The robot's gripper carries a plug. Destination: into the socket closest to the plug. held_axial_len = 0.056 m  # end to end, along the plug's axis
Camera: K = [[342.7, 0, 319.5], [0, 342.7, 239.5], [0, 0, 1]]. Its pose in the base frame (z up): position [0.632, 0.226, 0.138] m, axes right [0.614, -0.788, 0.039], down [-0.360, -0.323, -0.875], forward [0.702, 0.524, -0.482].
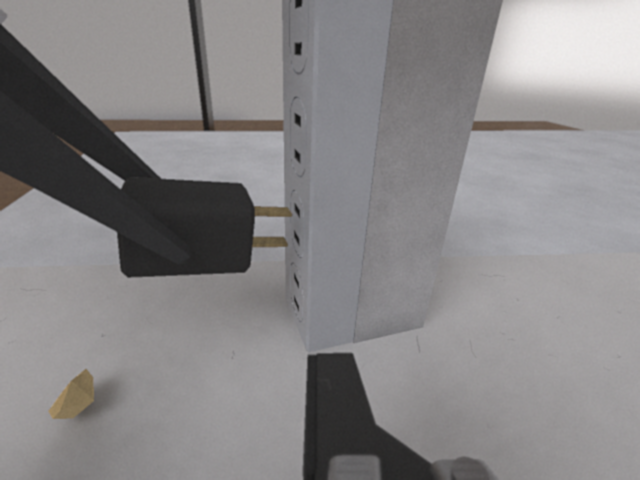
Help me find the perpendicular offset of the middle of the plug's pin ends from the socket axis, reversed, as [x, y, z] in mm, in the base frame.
[2.6, 3.9, -1.6]
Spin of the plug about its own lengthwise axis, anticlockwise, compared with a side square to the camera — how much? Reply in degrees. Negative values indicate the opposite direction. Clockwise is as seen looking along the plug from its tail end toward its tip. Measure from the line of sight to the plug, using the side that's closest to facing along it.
-25
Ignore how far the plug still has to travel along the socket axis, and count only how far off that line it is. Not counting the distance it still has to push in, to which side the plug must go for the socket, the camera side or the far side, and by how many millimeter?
To the far side, 5 mm.
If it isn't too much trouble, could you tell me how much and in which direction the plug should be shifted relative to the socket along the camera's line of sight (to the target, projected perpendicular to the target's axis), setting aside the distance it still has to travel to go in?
5 mm away from the camera
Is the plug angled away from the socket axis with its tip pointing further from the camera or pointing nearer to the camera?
Further
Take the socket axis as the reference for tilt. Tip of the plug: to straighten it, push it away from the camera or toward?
Toward
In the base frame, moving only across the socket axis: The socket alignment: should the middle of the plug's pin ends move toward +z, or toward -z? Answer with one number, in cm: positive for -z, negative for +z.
0.2
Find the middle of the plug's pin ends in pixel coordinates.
(288, 227)
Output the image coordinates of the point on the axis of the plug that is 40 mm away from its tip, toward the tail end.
(176, 226)
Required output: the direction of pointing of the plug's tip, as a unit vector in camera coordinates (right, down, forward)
[0.93, -0.01, 0.38]
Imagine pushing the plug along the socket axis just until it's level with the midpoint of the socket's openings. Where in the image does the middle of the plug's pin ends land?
(300, 225)
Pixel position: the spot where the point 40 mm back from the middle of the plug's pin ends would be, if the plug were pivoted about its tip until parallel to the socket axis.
(178, 239)
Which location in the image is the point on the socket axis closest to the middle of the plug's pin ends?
(285, 225)
